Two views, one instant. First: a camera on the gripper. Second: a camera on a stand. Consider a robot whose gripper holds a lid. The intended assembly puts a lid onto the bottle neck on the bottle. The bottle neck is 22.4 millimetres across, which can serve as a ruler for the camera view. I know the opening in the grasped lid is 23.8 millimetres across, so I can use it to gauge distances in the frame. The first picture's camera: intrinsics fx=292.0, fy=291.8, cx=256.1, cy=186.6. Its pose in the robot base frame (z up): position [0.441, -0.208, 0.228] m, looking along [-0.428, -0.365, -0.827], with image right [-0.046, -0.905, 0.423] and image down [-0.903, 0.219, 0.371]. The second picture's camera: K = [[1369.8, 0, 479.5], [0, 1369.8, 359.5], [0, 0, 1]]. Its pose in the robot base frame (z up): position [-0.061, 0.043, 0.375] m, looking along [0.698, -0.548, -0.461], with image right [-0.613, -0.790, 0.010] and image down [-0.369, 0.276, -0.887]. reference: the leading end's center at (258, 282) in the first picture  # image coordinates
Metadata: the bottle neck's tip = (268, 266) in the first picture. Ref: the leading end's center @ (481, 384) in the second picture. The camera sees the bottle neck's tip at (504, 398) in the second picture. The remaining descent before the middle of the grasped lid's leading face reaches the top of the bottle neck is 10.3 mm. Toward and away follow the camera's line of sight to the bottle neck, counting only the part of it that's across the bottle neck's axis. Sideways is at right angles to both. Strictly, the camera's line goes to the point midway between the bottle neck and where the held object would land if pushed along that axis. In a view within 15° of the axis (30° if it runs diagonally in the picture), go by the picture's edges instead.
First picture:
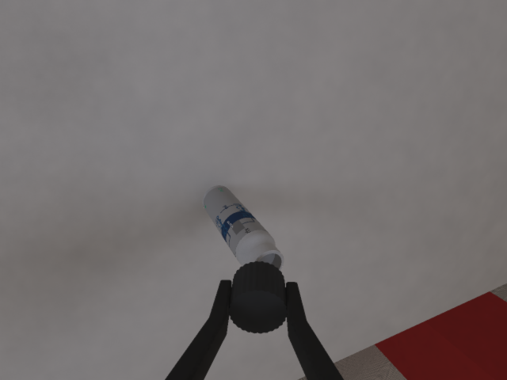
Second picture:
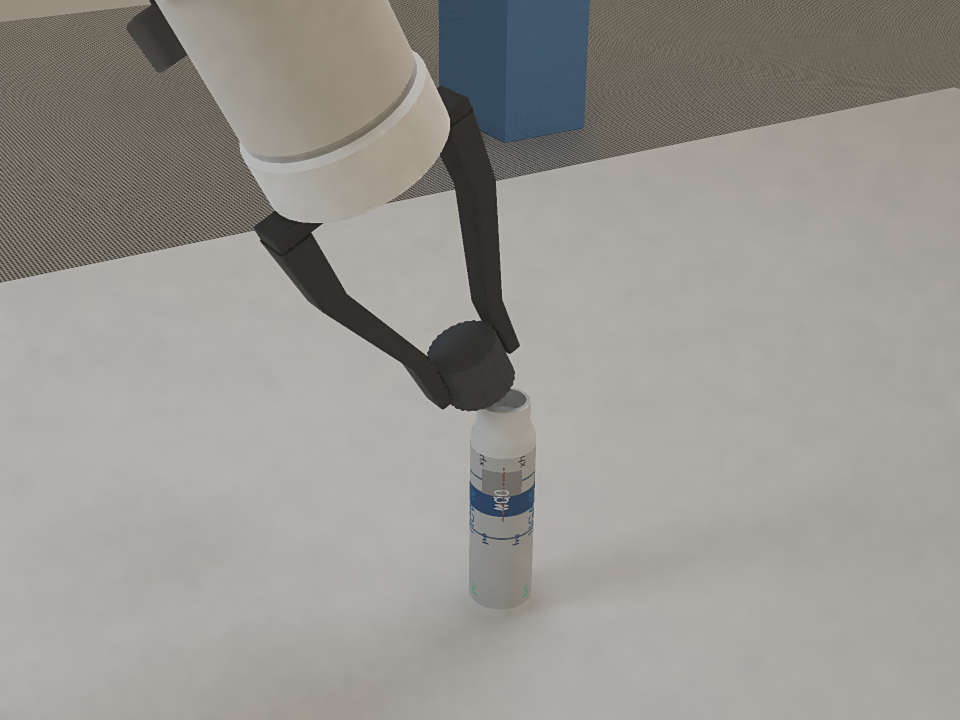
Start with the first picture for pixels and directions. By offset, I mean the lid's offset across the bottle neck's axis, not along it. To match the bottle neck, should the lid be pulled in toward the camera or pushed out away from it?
Pushed out

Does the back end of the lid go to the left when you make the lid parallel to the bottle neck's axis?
no

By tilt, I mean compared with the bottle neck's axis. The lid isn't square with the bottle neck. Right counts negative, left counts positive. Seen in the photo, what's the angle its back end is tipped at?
23°

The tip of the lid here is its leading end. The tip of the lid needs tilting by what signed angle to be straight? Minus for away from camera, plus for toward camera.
+13°

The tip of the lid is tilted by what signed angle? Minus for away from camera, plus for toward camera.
-13°
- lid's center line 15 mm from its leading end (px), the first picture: (258, 302)
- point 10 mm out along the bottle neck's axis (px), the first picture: (276, 276)
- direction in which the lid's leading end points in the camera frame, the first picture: [0.03, -0.41, 0.91]
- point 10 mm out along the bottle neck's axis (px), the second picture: (504, 377)
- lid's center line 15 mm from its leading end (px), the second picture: (467, 358)
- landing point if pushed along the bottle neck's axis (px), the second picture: (480, 406)
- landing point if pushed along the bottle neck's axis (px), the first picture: (251, 271)

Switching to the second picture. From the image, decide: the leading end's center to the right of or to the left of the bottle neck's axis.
left

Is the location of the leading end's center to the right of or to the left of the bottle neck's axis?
left
